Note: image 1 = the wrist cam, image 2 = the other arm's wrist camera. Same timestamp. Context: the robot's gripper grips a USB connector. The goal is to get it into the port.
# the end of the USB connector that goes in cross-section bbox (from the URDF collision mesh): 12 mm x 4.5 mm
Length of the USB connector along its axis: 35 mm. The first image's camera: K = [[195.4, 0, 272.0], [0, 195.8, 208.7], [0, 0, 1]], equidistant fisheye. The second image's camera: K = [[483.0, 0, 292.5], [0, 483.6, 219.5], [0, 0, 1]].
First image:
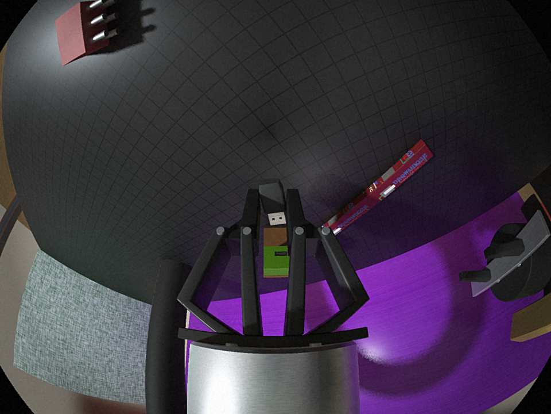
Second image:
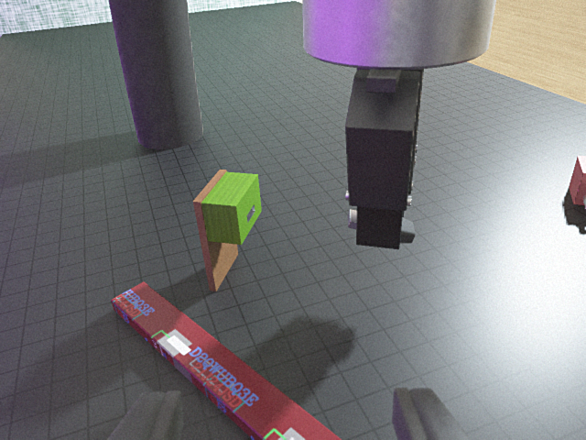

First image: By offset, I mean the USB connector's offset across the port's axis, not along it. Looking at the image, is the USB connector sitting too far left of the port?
Yes
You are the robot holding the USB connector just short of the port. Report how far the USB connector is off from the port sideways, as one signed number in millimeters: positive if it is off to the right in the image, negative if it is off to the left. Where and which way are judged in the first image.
-3.8 mm
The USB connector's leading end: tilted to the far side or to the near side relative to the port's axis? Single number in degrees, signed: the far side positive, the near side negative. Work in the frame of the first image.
-15
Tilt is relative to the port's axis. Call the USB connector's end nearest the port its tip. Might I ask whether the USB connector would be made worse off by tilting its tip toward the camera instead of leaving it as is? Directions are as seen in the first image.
Yes
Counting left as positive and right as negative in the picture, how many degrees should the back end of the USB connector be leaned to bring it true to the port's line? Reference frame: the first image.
-12°
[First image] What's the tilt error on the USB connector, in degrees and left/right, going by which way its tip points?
12° right
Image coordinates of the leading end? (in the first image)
(278, 222)
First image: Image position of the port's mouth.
(280, 253)
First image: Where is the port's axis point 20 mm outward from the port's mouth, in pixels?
(281, 243)
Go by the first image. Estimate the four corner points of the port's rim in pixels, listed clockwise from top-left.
(274, 251), (287, 251), (287, 255), (274, 256)
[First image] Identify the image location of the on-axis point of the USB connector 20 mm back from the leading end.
(273, 200)
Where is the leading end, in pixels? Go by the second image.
(348, 218)
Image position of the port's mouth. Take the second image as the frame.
(250, 213)
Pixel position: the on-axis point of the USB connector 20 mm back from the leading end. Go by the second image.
(384, 226)
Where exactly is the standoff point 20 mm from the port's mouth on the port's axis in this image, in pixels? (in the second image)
(285, 216)
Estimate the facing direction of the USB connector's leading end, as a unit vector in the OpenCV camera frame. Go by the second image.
[-0.97, -0.22, -0.06]
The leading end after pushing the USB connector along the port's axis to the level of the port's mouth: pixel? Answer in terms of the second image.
(253, 209)
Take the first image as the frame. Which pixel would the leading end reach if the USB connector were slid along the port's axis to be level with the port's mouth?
(276, 254)
